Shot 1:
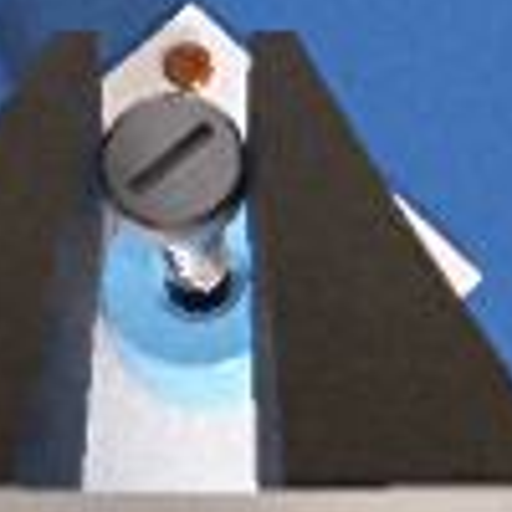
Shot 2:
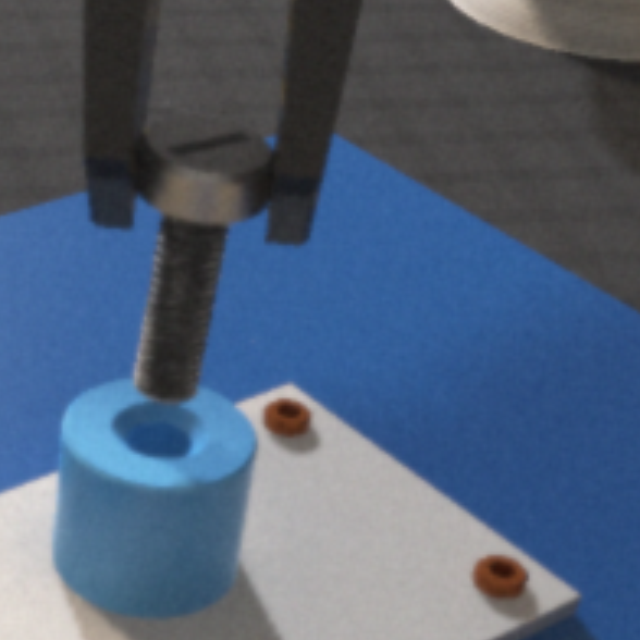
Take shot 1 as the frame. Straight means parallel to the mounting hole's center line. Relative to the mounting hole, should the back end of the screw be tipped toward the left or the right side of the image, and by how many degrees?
Toward the right side, 3 degrees

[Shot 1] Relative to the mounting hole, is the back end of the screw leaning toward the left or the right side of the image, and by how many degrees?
Toward the left side, 3 degrees
